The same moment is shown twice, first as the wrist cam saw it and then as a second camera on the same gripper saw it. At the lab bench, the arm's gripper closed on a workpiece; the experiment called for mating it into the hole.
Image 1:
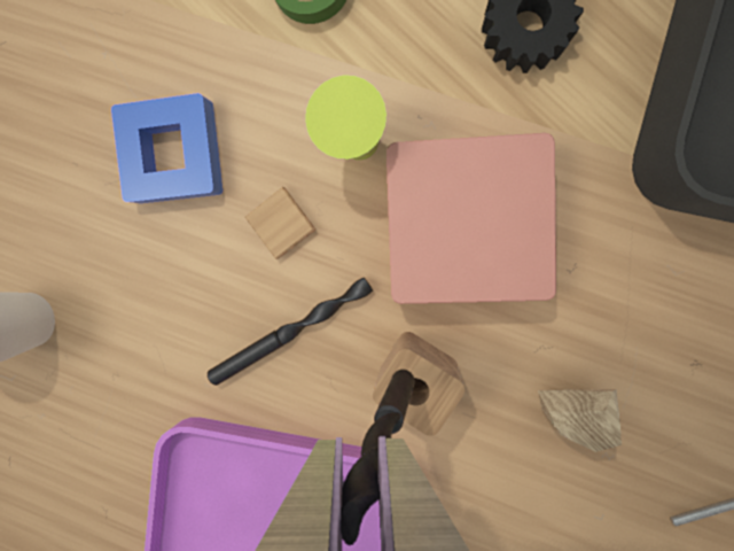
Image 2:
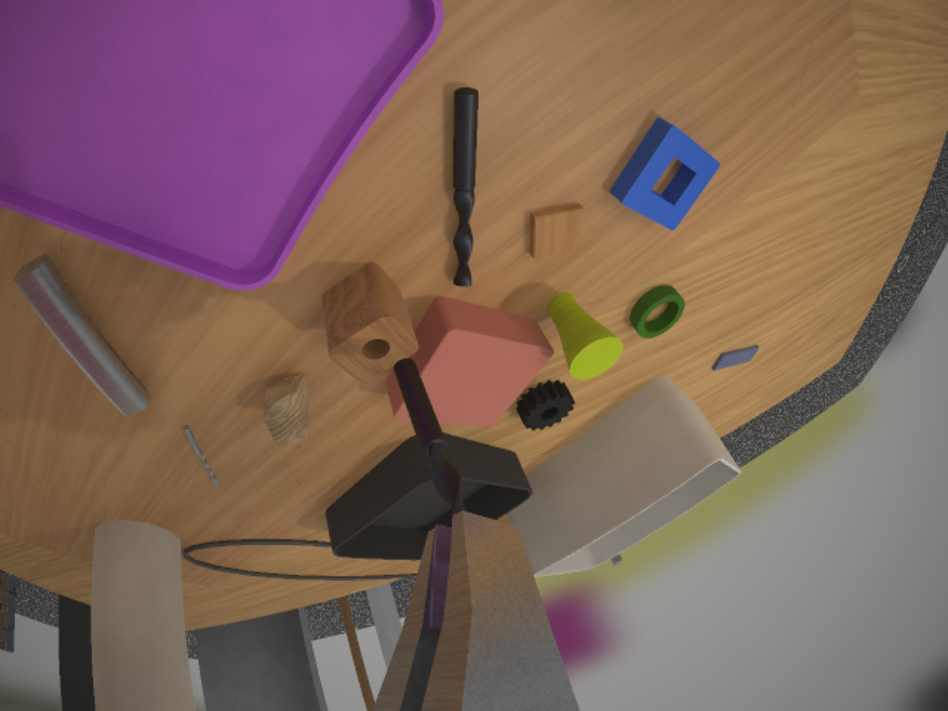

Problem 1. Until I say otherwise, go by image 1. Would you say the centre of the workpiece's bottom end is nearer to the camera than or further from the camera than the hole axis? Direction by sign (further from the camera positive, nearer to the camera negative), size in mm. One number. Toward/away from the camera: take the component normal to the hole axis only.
-7
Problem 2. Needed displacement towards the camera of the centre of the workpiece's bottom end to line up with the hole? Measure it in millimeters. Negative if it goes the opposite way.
-7
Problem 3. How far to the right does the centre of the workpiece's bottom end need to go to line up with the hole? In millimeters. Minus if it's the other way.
4
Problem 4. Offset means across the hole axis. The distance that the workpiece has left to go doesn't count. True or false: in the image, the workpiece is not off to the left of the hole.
False
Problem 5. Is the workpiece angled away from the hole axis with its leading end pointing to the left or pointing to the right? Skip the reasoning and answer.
right
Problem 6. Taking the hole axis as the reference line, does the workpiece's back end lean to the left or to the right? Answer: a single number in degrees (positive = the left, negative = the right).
4
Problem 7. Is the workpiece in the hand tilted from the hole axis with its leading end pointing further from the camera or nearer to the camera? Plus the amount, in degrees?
0°
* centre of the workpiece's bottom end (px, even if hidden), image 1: (403, 379)
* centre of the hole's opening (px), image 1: (415, 391)
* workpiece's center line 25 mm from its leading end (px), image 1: (393, 405)
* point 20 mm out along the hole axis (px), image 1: (414, 412)
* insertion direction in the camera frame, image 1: [0.11, -0.08, 0.99]
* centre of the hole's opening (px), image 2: (376, 349)
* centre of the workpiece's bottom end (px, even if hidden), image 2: (404, 365)
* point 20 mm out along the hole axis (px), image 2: (386, 392)
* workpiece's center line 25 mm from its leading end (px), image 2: (424, 420)
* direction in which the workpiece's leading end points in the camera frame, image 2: [-0.35, -0.65, 0.68]
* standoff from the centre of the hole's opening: 10 mm
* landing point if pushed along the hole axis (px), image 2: (398, 345)
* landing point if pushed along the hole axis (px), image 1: (404, 371)
